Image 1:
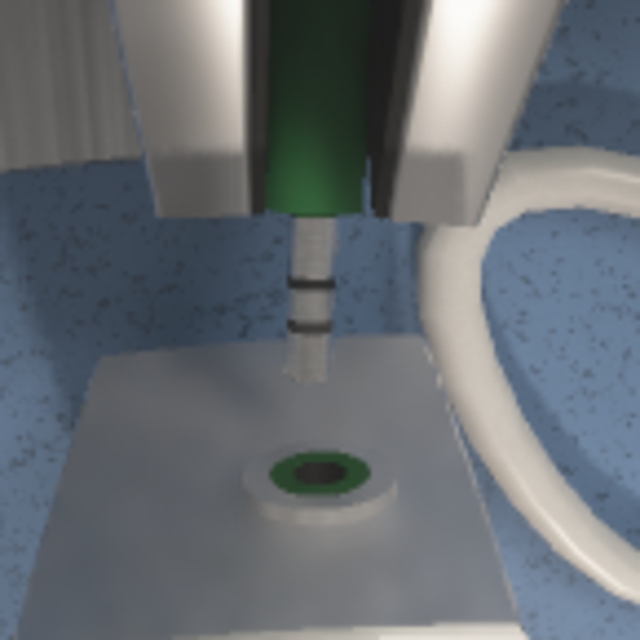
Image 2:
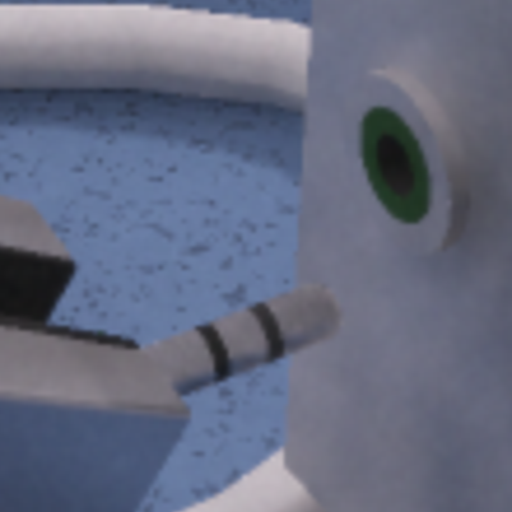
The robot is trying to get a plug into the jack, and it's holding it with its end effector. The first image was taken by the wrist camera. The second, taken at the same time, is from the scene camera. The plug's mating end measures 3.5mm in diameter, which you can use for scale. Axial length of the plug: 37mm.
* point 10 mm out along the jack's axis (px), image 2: (251, 218)
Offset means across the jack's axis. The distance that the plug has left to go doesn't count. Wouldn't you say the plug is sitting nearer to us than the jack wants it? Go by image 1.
No
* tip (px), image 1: (308, 378)
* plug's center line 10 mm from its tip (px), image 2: (181, 364)
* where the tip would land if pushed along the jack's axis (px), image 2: (388, 284)
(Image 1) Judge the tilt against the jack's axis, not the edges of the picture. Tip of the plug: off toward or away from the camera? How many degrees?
Toward, 5°
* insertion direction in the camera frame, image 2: [0.81, -0.27, 0.52]
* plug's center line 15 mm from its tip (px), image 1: (314, 195)
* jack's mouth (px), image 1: (320, 473)
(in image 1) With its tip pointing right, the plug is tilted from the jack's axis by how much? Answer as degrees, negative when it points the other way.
-5
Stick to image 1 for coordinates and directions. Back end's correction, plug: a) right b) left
b
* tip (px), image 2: (332, 306)
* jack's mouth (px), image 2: (395, 165)
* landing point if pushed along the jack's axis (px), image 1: (311, 424)
